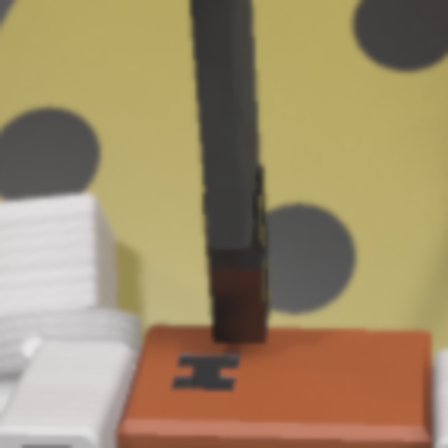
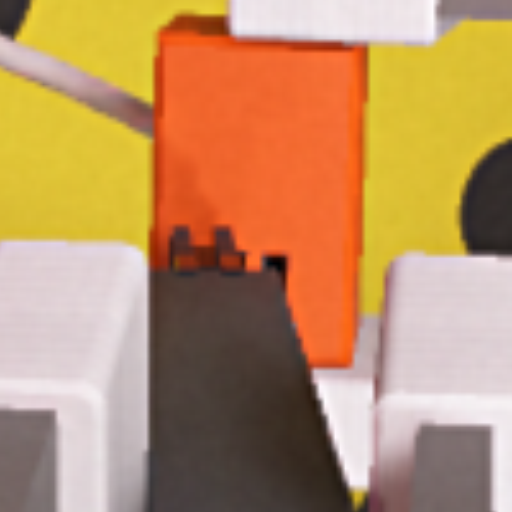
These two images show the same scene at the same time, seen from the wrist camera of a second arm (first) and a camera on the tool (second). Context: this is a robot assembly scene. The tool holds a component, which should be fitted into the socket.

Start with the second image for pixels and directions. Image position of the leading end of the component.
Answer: x=200, y=255

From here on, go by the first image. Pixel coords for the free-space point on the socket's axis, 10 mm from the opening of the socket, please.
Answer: x=202, y=276

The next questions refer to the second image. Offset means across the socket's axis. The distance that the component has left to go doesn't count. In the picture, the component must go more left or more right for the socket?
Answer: More right

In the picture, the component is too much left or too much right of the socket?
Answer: Too much left

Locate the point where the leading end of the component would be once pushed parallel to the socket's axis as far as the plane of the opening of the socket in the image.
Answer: x=203, y=250

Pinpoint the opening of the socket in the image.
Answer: x=252, y=286

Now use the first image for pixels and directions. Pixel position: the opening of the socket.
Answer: x=206, y=372

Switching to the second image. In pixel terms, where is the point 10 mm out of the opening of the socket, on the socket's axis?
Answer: x=241, y=314

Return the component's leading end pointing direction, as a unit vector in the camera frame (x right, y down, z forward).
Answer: [-0.14, -0.05, 0.99]

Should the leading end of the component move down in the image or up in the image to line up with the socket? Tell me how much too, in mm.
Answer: 3 mm down

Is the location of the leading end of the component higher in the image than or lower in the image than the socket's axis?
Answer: Higher

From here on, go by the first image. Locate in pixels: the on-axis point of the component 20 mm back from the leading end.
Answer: x=231, y=148

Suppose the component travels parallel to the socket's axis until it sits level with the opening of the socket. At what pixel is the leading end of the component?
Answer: x=243, y=347

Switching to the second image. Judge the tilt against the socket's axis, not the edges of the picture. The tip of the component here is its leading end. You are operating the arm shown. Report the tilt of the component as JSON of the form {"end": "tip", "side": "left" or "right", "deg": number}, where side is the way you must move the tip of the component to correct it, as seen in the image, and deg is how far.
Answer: {"end": "tip", "side": "right", "deg": 9}

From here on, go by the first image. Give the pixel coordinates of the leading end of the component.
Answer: x=242, y=326

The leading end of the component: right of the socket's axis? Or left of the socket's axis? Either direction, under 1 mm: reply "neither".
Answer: Right

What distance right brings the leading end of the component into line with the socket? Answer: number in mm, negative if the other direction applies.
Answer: -3
